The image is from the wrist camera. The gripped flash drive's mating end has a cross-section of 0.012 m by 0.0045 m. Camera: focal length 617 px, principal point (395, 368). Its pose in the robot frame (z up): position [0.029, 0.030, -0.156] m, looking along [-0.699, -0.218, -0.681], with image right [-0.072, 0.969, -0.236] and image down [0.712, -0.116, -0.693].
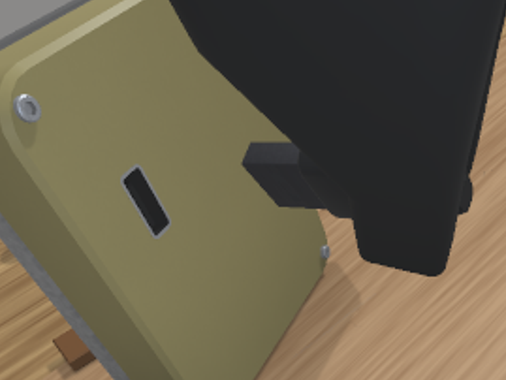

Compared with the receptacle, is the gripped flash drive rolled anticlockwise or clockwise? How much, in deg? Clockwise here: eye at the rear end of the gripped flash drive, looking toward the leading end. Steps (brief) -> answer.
Across its leading end, its midline runs from (259, 186) to (269, 164)
Matched to the receptacle, that would run from (257, 182) to (271, 169)
So it's rolled about 23° anticlockwise
Final answer: anticlockwise, 23 degrees

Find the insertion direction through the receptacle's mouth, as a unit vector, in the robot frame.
[-0.27, -0.96, 0.00]

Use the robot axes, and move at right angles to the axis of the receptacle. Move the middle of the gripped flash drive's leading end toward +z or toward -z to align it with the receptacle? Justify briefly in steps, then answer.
Move toward the bottom of the picture ≈ 3.7 mm, along [0.47, -0.13, -0.87]
Move further from the camera ≈ 2.9 mm, along [-0.84, 0.23, -0.49]
z: 3.7 × -0.87 + 2.9 × -0.49 = -4.6 mm
Final answer: -z

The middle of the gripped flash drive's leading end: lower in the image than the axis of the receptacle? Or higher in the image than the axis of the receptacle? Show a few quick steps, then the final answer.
Leading end at (264, 175), receptacle at (147, 202)
Gap along the axis ≈ 30.4 mm
Pushed straight in, it lands at (132, 183)
Its miss has a component of 20.3 px toward the top of the picture
Scale that way ≈ 5.42 px/mm
Offset = 20.3 / 5.42 = 3.7 mm
Final answer: higher

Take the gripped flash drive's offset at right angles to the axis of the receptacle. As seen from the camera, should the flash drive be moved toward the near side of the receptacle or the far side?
far

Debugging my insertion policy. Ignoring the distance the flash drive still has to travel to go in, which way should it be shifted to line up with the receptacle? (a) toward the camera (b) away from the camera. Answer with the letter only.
b

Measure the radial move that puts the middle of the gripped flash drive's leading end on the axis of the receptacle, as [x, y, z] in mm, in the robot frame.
[-0.7, 0.2, -4.7]

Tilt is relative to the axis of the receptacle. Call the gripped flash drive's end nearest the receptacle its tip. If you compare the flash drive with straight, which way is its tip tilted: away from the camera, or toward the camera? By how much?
Away from the camera, 4 degrees

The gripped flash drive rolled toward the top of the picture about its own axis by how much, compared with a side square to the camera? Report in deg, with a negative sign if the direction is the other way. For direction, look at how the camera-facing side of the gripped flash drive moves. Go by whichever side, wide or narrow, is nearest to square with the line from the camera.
36

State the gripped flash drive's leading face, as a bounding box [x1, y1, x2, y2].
[239, 141, 286, 207]

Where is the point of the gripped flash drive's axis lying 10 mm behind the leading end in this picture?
(312, 177)

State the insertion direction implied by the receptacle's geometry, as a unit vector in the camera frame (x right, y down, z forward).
[-0.91, -0.08, 0.40]

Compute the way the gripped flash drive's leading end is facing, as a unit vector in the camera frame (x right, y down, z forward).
[-0.89, -0.16, 0.43]
